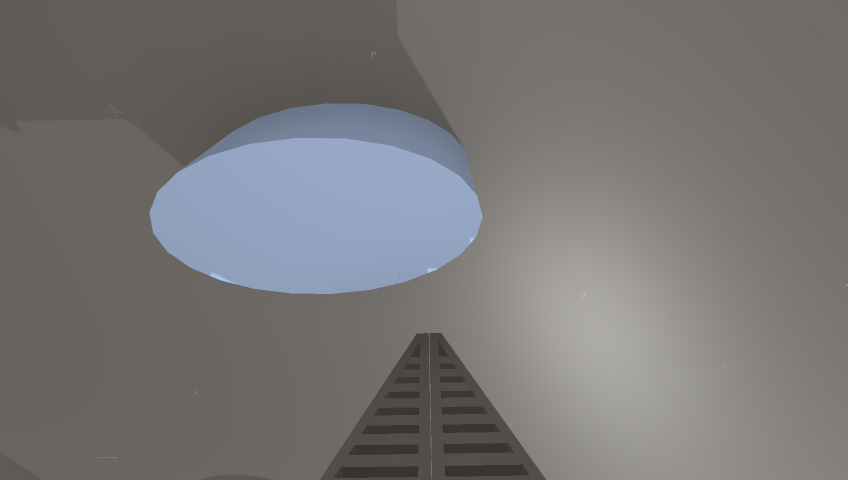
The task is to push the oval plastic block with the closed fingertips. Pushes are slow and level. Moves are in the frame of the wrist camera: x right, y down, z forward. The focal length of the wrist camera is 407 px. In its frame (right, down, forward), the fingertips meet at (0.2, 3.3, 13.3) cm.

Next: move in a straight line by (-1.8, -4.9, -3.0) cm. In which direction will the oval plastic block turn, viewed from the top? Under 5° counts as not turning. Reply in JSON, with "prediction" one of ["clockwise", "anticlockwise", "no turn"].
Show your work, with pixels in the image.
The push goes from (429, 339) to (359, 176).
In the image, it goes mostly up.
The center of mass is at (328, 196). Projected to the push's height, it's at (321, 211).
The push's line passes right of the center of mass.
Pushing up, right of the center of mass, turns it counterclockwise.
Answer: {"prediction": "anticlockwise"}
